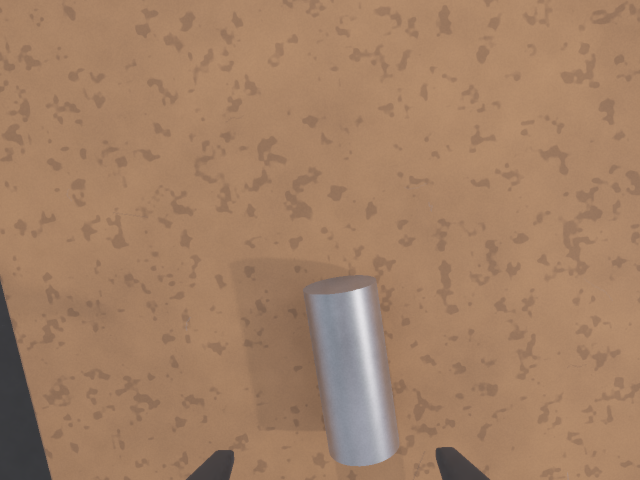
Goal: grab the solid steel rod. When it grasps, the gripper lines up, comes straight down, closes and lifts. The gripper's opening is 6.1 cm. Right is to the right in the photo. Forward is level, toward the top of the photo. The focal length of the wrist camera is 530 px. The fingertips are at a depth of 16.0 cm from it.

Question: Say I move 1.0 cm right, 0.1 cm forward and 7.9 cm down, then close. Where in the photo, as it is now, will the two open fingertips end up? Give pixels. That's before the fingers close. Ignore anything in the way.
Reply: [286, 360] and [422, 358]

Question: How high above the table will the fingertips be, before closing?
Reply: 1.2 cm

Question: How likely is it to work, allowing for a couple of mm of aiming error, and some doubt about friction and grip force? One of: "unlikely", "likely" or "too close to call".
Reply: likely

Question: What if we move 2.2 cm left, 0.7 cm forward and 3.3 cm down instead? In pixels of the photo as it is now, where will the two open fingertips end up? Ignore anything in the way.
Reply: [189, 389] and [356, 386]

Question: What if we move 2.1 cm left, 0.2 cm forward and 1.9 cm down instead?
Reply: [183, 419] and [362, 416]
